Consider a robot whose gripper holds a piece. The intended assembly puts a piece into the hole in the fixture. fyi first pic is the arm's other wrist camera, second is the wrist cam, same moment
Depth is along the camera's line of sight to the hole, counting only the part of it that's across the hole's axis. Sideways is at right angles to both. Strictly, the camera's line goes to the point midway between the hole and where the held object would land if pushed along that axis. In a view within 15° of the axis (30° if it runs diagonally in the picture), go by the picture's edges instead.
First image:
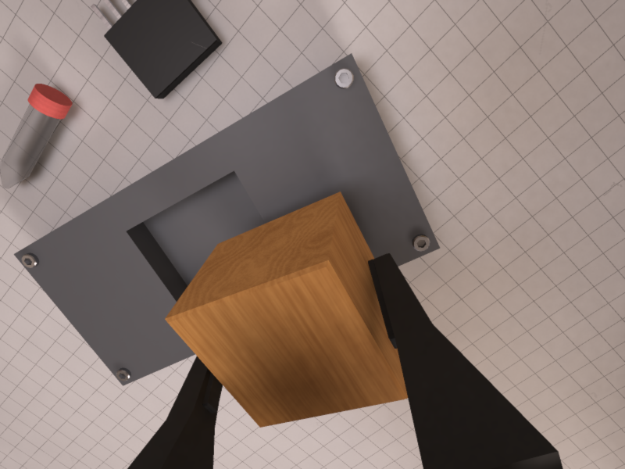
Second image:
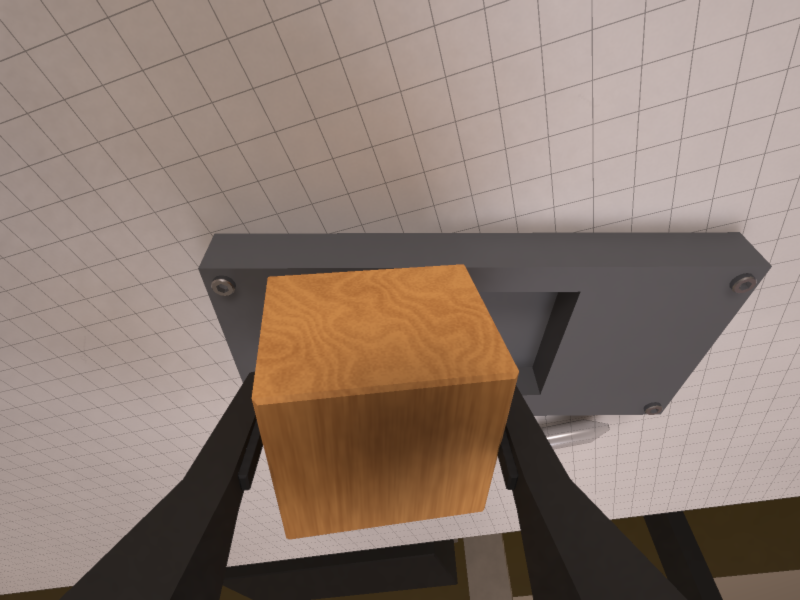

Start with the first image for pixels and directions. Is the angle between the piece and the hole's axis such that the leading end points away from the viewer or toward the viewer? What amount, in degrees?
Toward, 11 deg
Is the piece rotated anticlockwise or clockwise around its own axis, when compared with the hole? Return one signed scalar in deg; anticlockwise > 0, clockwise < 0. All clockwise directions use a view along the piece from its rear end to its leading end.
-2
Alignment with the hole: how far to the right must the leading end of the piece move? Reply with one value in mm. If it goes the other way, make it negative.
-33.6
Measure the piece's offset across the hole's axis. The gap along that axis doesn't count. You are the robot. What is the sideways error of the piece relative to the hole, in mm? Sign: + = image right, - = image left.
+33.6 mm
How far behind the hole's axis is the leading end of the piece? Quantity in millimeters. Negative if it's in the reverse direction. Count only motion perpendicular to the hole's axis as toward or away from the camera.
-18.5
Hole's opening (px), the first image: (214, 258)
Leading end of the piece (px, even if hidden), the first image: (309, 272)
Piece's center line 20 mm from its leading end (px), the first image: (299, 311)
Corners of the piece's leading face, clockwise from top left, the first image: (221, 243), (339, 193), (394, 301), (285, 333)
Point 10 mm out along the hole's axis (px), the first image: (205, 269)
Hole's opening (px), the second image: (479, 350)
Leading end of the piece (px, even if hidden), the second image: (369, 341)
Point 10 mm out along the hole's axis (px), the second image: (483, 375)
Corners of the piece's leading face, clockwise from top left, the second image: (272, 277), (459, 265), (444, 390), (294, 406)
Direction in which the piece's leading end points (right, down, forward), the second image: [-0.16, -0.59, 0.79]
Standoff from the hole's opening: 11.3 mm
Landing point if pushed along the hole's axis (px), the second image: (371, 312)
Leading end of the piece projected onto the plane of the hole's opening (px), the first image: (311, 260)
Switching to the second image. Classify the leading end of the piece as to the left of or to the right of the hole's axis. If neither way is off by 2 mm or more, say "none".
Left
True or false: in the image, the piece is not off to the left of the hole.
False
